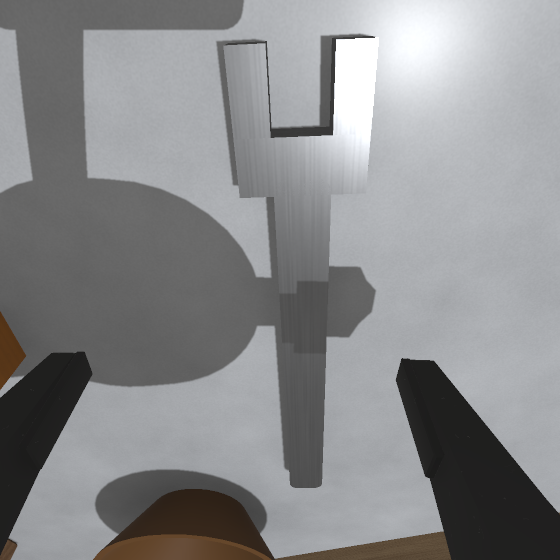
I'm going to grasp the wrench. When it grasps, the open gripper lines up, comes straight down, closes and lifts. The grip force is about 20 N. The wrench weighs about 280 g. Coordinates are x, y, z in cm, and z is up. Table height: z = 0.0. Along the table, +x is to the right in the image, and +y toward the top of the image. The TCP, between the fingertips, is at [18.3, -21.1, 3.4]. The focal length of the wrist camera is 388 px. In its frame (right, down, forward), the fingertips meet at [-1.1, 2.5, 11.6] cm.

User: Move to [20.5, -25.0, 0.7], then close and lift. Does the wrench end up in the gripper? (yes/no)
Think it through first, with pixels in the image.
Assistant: Open fingertips: [197, 380] and [420, 385]
Their height above the table: 0.7 cm
Way in: clear.
The fingers overlap it by 0.3 cm from their tips.
Width at the pads: 1.6 cm
Once gripped, the pads press on it head-on.
Weight: about 280 g
Center of mass: [303, 322], 3.1 cm horizontally from the middle of where it's gripped
The pads can hold that.
Answer: yes
